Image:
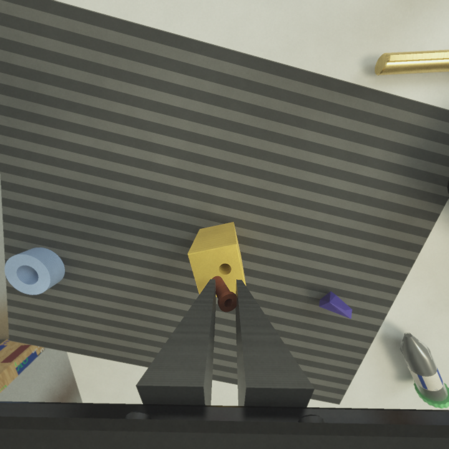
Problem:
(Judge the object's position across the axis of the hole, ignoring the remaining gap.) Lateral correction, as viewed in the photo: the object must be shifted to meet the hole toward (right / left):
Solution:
Right
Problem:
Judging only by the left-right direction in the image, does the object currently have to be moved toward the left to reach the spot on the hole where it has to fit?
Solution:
No
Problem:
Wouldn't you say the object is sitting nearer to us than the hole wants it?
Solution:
No
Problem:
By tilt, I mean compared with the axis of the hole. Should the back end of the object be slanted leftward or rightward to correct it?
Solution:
It should be slanted leftward.
